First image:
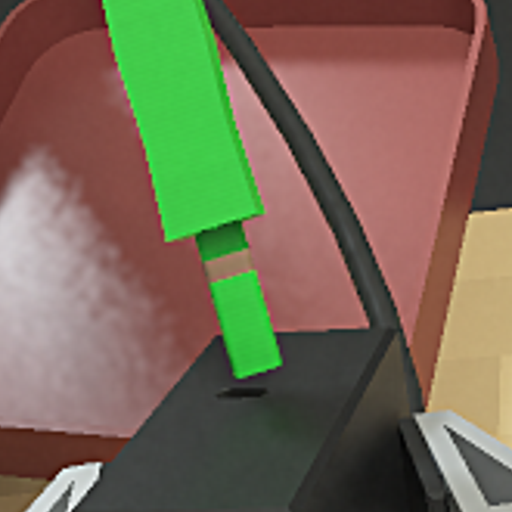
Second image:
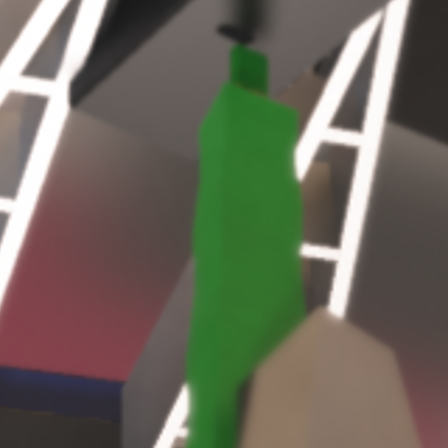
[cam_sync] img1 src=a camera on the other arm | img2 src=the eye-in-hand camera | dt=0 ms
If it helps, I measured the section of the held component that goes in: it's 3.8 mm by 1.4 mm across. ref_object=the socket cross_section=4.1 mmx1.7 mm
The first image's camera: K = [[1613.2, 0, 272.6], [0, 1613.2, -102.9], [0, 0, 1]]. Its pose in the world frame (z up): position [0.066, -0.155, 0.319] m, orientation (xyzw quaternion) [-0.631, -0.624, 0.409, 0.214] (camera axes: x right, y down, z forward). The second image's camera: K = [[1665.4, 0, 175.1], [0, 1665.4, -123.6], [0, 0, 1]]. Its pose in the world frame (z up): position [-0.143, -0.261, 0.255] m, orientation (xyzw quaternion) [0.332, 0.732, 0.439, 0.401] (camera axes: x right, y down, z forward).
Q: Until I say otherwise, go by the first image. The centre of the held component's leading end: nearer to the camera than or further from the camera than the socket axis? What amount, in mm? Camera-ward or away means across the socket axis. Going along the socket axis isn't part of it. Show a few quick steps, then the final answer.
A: The first image: tip at [258, 372], socket at [241, 393]
The second image: tip at [249, 54], socket at [235, 34]
Let g be the gap along the axis, d the offset away from the first image's camera, and s the offset to the right in the first image
s ≈ 1.5 mm
In the first image it looks 1.3 mm out along the axis: 0.93 g + 0.36 d = 1.3
In the second image it looks 1.9 mm out along the axis: 0.76 g - 0.61 d + 0.2 s = 1.9
Solving: g = 1.6 mm, d = -0.6 mm
Final answer: Nearer, 0.6 mm
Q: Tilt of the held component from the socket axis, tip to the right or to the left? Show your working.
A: Tip at [258, 372]
20 mm back along its center line: [185, 115]
If it were straight, that would be at [217, 111]
The difference has a component of 33.0 px to the left
At about 13.21 px/mm, that's 33.0 / 13.21 = 2.5 mm
Its rear end leans asin(2.5 / 20) = 7° that way, so its tip points to the right
Final answer: Right
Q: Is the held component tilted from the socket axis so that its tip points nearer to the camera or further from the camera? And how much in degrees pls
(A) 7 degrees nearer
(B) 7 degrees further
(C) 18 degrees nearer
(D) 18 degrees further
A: C
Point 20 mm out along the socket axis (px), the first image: [200, 133]
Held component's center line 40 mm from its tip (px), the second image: [247, 342]
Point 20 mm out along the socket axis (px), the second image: [239, 214]
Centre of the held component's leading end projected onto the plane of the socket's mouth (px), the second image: [248, 41]
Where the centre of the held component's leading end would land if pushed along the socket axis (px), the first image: [262, 392]
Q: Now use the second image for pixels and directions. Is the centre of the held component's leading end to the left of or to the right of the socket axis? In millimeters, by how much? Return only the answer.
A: Right, 1.3 mm
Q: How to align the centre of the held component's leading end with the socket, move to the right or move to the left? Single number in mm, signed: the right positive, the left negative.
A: -1.3
